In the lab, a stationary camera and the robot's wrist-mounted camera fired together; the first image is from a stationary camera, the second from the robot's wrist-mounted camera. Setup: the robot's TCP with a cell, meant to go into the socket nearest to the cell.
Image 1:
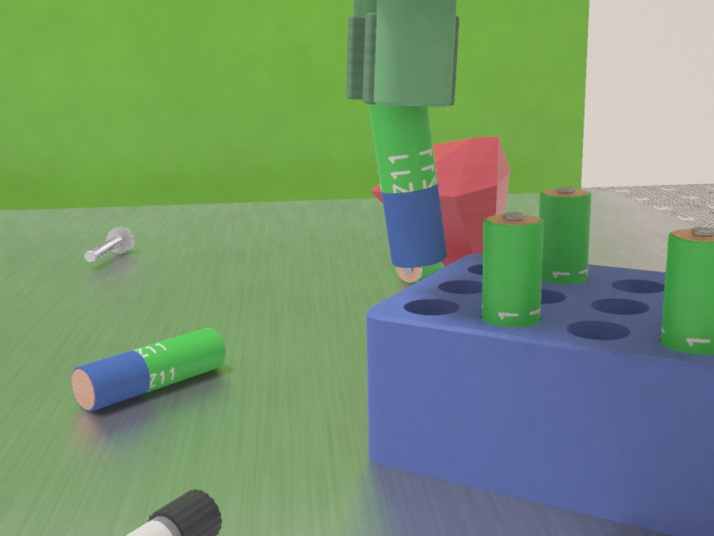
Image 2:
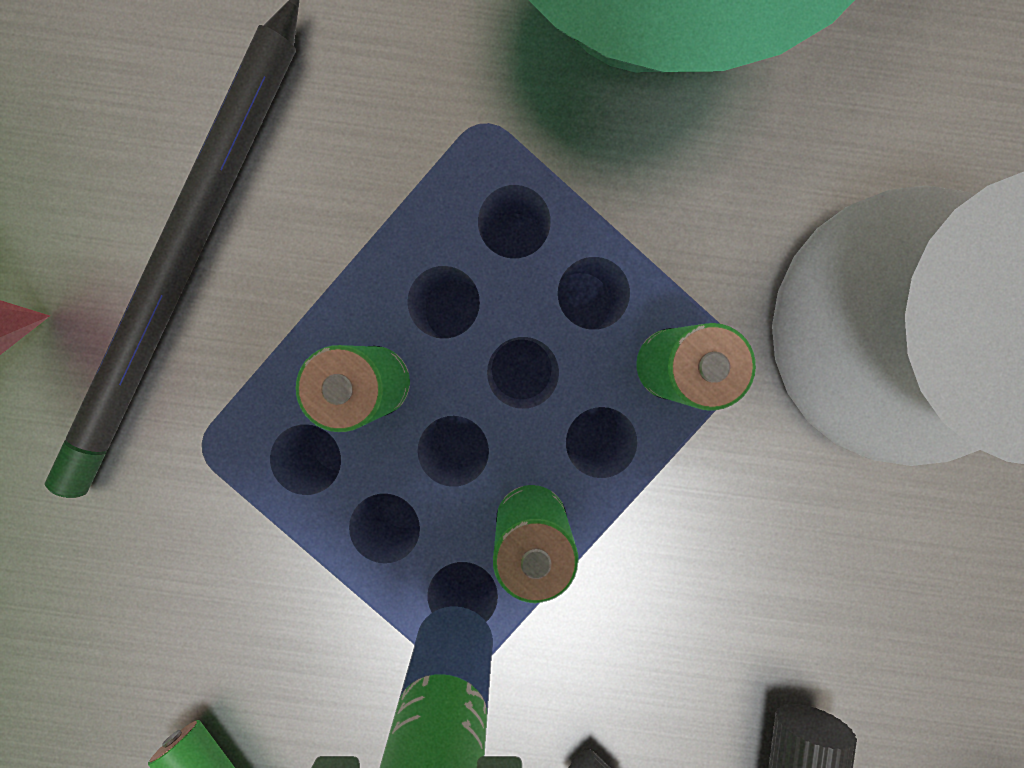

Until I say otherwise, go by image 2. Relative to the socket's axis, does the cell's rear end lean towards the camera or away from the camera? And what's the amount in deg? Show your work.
If it were straight, the cell would be seen about 27° from end-on
It's seen about 34° from end-on
Its rear end leans 34 - 27 = 7° away from the camera, so its tip points towards the camera
Final answer: 7° away
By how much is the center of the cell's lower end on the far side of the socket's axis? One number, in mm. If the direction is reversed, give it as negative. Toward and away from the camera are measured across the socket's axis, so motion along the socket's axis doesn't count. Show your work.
Image 2: tip at [455, 640], socket at [462, 596]
Image 1: tip at [419, 260], socket at [431, 307]
Let g be the gap along the axis, d the offset away from image 2's camera, and s the offset to the right in image 2
s ≈ 0.3 mm
In image 2 it looks 7.8 mm out along the axis: 0.39 g + 0.92 d = 7.8
In image 1 it looks 11.8 mm out along the axis: 0.96 g - 0.03 d - 0.29 s = 11.8
Solving: g = 12.5 mm, d = 3.2 mm
Final answer: 3.2
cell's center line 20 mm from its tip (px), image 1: [408, 184]
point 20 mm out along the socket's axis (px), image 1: [431, 231]
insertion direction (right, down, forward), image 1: [0.02, 0.97, 0.25]
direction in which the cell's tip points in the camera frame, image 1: [0.15, 0.95, 0.26]
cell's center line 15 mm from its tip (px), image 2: [445, 695]
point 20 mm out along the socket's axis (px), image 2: [452, 642]
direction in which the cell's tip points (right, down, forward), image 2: [0.01, -0.19, 0.98]
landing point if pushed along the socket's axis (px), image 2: [461, 611]
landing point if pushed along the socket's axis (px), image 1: [419, 307]
